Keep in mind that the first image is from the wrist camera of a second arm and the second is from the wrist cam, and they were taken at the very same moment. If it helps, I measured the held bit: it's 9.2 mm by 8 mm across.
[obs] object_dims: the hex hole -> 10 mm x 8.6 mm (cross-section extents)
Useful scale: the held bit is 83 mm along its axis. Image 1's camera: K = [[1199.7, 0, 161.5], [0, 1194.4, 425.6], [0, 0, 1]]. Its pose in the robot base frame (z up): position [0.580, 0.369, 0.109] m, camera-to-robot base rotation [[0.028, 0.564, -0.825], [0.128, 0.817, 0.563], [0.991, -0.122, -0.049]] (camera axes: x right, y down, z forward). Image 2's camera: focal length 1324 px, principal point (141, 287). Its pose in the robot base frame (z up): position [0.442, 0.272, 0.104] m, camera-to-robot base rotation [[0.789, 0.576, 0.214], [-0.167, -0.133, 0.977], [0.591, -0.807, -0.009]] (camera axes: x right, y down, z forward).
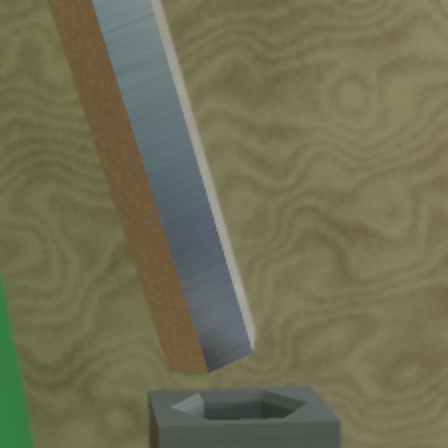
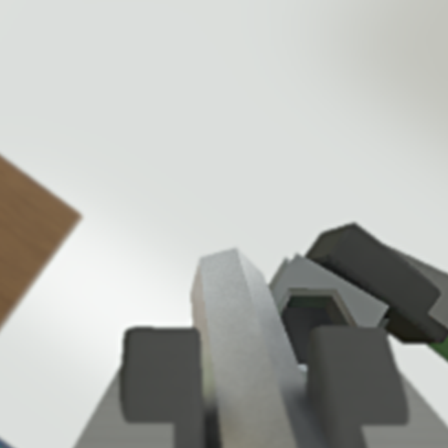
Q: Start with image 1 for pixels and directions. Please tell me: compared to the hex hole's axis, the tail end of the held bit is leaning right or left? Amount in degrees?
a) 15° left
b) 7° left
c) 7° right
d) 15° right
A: a
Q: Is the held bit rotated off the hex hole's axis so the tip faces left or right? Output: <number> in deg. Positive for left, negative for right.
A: -15
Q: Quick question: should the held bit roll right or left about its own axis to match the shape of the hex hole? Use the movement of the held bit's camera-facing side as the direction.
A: Left
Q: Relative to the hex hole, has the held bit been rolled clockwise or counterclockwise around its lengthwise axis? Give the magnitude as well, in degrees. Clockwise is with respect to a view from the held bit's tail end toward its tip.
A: Counterclockwise, 17°
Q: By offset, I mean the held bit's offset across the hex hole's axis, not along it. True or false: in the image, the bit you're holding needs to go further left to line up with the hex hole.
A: False
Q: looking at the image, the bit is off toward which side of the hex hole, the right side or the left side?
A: the left side
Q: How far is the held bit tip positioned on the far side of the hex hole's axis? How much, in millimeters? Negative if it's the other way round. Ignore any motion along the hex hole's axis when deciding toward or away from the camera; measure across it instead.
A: 11.5
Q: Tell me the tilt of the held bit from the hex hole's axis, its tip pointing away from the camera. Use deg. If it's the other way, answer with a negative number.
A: 14
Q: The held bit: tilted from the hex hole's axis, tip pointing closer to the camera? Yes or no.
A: No
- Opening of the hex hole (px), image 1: (239, 404)
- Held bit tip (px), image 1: (214, 356)
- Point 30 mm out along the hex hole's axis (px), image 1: (238, 31)
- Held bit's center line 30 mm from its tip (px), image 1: (116, 37)
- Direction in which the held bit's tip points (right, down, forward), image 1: [0.29, 0.85, 0.45]
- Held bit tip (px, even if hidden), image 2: (226, 282)
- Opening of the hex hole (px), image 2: (312, 329)
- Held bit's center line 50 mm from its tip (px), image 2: (250, 394)
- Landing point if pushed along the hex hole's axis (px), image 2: (225, 285)
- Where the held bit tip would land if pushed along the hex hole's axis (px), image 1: (214, 376)
